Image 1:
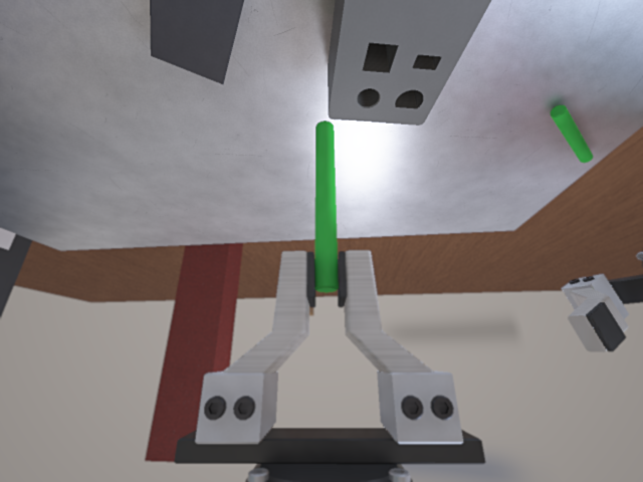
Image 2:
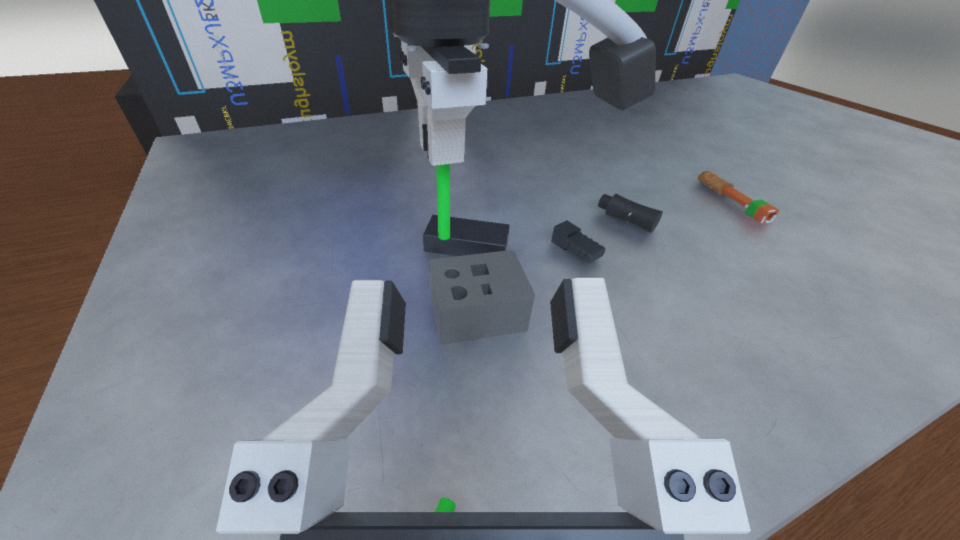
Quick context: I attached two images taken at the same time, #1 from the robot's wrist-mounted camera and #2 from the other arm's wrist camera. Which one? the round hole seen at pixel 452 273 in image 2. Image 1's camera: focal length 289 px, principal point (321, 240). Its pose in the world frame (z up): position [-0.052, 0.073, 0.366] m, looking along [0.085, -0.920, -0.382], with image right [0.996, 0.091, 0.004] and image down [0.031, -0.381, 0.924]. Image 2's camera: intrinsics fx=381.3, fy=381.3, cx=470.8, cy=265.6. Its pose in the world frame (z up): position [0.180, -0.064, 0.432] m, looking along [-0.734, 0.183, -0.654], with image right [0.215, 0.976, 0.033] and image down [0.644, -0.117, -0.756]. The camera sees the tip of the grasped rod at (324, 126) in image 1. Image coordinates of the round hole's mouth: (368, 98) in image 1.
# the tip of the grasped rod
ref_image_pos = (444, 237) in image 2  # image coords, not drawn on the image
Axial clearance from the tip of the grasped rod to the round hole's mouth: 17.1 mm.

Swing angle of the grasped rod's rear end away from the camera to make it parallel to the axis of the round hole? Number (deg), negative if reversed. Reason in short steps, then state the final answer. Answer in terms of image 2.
If it were straight, the grasped rod would be seen about 53° from end-on
It's seen about 53° from end-on
Its rear end leans 53 - 53 = 0°
So: 0
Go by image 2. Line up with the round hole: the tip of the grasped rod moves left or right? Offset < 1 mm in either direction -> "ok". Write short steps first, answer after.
Tip at (444, 237), round hole at (452, 273)
Gap along the axis ≈ 17.1 mm
Pushed straight in, it lands at (444, 255)
Its miss has a component of 7.4 px left
Scale that way ≈ 1.36 px/mm
Offset = 7.4 / 1.36 = 5.4 mm
So: Right
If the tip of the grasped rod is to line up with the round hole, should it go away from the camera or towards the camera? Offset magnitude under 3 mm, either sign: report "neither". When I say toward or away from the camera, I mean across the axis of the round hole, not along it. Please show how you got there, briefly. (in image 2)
Image 2: tip at (444, 237), round hole at (452, 273)
Image 1: tip at (324, 126), round hole at (368, 98)
Let g be the gap along the axis, d the offset away from image 2's camera, and s the offset to the right in image 2
s ≈ -5.4 mm
In image 2 it looks 26.2 mm out along the axis: 0.74 g + 0.67 d + 0.01 s = 26.2
In image 1 it looks 8.1 mm out along the axis: 0.67 g - 0.34 d - 0.66 s = 8.1
Solving: g = 17.1 mm, d = 20.3 mm
So: Towards
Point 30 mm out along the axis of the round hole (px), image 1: (372, 148)
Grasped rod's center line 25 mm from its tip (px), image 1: (325, 171)
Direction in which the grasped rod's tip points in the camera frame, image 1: [0.00, -0.92, 0.38]
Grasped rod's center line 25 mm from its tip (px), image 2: (443, 207)
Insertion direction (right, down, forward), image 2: [-0.03, 0.76, 0.65]
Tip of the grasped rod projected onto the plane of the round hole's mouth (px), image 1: (324, 99)
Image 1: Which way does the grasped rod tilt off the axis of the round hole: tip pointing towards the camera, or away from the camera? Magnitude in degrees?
0°
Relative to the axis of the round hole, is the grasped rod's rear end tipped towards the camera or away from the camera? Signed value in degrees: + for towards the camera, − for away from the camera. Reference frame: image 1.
0
